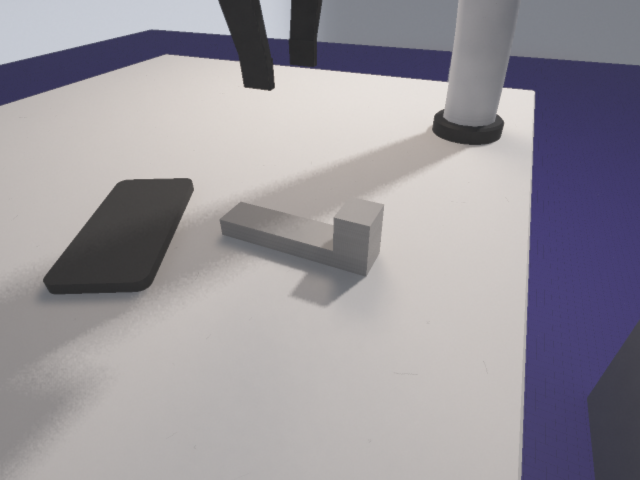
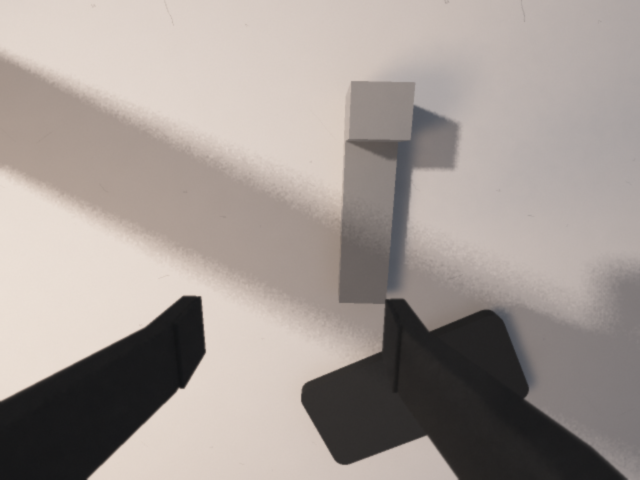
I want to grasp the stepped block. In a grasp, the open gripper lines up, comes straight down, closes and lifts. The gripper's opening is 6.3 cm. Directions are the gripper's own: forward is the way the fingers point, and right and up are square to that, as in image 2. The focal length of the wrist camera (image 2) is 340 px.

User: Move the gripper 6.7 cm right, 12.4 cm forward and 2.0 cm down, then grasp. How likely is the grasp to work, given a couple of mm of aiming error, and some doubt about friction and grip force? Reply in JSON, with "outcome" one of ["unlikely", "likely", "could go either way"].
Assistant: {"outcome": "unlikely"}

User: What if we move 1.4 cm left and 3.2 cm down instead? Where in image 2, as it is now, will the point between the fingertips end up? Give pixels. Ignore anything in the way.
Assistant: (256, 402)

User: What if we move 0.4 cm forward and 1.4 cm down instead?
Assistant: (294, 354)

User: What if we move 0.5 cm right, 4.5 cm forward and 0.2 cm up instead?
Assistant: (312, 275)

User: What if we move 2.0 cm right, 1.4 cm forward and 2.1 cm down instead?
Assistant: (347, 358)

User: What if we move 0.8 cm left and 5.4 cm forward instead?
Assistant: (287, 273)

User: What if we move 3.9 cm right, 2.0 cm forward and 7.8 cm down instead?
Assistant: (381, 459)
